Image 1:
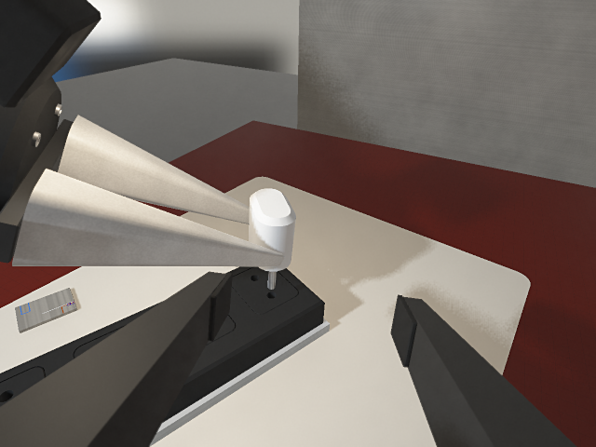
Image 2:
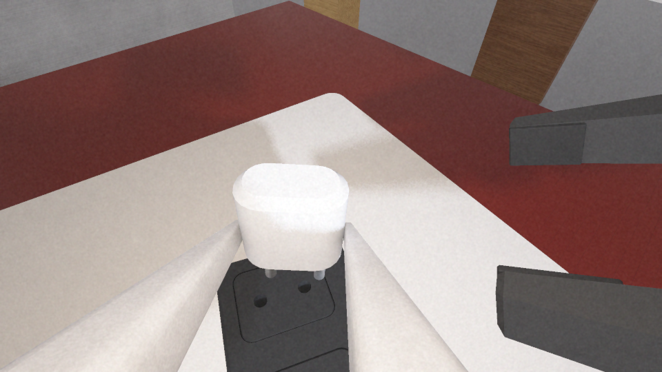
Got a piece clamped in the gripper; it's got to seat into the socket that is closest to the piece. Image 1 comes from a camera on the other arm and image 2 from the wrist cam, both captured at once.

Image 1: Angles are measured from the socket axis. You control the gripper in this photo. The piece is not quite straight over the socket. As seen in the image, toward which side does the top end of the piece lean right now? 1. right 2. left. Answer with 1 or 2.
1

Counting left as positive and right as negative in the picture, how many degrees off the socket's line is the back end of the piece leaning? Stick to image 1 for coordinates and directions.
-4.6°

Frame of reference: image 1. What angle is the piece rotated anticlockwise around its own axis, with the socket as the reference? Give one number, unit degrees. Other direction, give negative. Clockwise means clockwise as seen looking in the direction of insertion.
-20.4

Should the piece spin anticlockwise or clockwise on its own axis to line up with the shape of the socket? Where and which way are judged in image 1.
anticlockwise

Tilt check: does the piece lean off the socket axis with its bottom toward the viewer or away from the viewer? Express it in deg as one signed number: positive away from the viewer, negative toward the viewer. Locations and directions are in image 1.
1.3

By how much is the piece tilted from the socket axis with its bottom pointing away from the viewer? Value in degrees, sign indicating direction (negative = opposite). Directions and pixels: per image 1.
1.3

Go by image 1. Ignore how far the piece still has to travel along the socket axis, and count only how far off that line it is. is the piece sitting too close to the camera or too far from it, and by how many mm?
too close to the camera, 5.5 mm

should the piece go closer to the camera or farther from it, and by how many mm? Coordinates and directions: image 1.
farther from the camera, 5.5 mm

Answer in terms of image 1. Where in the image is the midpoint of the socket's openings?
(263, 286)

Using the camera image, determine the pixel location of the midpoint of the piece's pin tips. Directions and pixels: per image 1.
(267, 276)

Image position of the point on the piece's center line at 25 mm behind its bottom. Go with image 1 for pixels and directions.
(269, 242)

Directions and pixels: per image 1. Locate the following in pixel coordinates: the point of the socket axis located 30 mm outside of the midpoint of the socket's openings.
(261, 248)

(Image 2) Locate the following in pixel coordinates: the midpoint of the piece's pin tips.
(295, 274)

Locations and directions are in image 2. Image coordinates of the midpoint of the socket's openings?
(282, 293)

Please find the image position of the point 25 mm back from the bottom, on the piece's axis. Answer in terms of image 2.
(293, 235)

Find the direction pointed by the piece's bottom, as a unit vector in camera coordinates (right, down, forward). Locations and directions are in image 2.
[-0.06, 0.73, 0.68]

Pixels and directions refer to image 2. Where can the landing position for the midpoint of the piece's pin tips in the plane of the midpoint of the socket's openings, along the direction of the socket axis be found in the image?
(297, 289)

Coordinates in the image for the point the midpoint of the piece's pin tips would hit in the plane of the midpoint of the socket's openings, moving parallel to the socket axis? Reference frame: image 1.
(268, 292)

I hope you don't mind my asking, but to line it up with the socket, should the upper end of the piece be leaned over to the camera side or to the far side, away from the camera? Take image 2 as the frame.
Camera side
